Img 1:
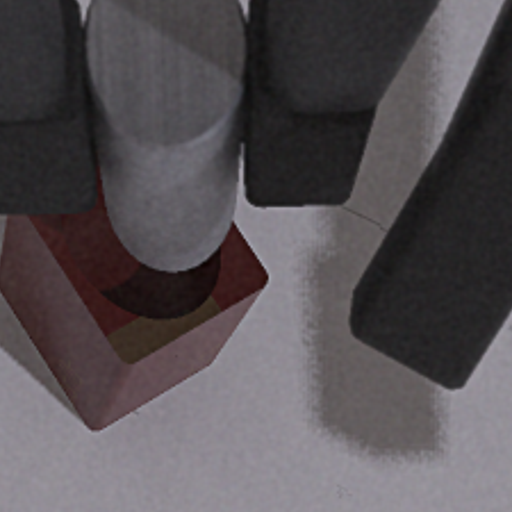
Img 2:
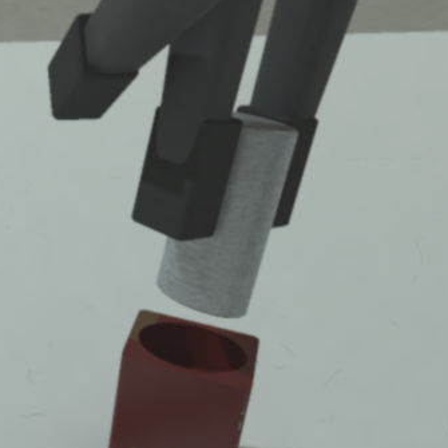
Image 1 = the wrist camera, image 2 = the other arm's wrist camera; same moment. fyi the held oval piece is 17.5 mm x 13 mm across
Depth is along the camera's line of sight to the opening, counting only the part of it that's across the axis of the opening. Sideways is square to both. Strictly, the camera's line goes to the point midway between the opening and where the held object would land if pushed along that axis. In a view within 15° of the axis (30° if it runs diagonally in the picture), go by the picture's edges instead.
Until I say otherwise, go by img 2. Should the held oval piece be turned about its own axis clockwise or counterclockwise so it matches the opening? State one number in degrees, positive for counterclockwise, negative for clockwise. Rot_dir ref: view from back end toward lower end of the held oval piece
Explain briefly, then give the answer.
Across its lower end, its midline runs from [162, 279] to [240, 318]
Matched to the opening, that would run from [152, 284] to [249, 312]
So it's rolled about 31° clockwise
Final answer: 31

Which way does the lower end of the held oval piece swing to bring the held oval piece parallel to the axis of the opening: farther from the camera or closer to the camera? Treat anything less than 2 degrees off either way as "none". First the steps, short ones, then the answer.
If it were straight, the held oval piece would be seen about 61° from end-on
It's seen about 70° from end-on
Its back end leans 70 - 61 = 9° farther from the camera, so its lower end points closer to the camera
Final answer: farther

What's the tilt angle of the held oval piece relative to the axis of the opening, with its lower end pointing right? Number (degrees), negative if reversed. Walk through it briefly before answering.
Lower end at [199, 298]
30 mm back along its center line: [241, 140]
If it were straight, that would be at [228, 145]
The difference has a component of 12.1 px right
At about 6.34 px/mm, that's 12.1 / 6.34 = 1.9 mm
Its back end leans asin(1.9 / 30) = 4° that way, so its lower end points left
Final answer: -4

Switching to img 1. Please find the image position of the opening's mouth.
[141, 233]

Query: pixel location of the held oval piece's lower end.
[170, 187]

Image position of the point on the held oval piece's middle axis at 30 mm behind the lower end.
[166, 63]

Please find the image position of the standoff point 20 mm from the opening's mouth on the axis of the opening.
[170, 161]

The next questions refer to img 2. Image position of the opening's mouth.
[191, 346]

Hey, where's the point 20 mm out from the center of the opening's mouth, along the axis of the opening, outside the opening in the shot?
[208, 254]

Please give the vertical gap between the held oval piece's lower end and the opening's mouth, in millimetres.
11.6 mm

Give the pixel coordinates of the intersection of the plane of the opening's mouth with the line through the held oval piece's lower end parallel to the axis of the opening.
[189, 350]

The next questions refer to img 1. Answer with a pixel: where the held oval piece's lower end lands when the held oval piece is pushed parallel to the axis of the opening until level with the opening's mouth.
[153, 227]

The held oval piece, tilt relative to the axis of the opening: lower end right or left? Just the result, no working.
right

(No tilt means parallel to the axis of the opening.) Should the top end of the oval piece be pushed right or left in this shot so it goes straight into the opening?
Right.

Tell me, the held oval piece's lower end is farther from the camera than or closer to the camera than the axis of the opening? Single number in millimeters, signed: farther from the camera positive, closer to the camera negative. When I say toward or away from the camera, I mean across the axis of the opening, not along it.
1.2

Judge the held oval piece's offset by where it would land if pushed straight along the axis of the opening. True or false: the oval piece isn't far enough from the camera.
False

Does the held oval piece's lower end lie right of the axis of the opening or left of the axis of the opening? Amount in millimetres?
right, 0.9 mm

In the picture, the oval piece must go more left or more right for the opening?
More left
